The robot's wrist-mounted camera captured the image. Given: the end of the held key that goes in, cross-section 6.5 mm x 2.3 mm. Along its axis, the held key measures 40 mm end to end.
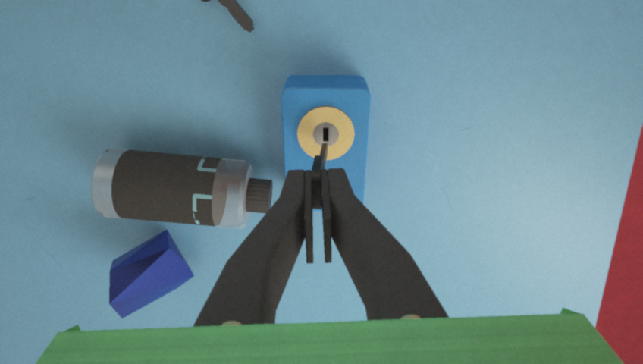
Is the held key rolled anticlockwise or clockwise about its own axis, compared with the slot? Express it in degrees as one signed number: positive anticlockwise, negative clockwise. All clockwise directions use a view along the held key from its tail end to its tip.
2
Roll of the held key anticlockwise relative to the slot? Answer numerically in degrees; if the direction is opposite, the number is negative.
2
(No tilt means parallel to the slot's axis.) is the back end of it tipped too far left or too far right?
left
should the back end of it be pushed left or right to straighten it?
right
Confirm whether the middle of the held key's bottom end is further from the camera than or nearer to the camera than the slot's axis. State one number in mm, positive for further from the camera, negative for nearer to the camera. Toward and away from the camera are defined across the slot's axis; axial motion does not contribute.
3
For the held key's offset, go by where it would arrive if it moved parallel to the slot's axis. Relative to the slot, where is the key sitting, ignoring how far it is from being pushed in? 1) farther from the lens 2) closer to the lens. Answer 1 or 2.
1
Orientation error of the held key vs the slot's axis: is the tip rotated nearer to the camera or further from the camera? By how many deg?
Nearer, 4°
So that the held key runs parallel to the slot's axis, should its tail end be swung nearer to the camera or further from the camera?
Nearer
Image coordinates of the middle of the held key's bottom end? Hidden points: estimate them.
(325, 146)
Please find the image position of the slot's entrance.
(325, 134)
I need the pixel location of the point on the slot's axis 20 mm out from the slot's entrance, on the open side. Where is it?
(325, 151)
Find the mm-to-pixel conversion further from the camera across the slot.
1.9
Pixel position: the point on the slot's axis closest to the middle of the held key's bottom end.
(325, 140)
